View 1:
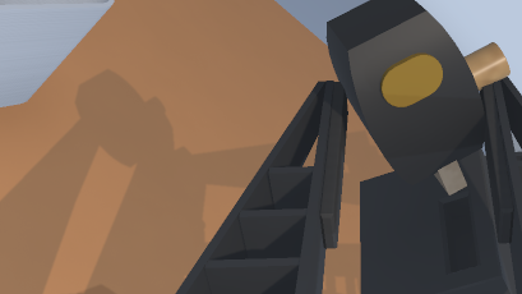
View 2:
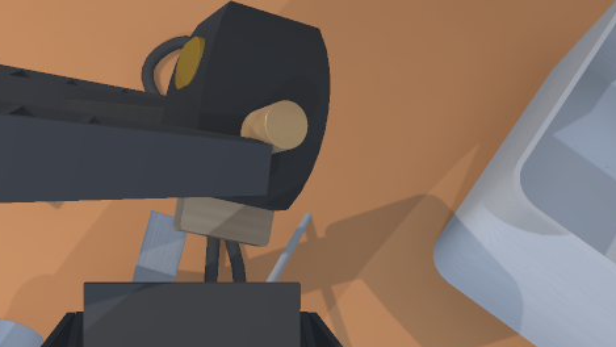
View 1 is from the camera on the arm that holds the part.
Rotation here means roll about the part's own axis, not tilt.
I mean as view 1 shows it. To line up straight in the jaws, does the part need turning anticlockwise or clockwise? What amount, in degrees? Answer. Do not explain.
clockwise, 19°
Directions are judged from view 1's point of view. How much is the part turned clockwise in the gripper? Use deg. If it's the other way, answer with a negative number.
-19
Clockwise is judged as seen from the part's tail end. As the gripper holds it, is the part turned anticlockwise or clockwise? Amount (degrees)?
anticlockwise, 19°
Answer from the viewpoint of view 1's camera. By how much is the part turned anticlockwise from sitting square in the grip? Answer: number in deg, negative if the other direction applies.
19
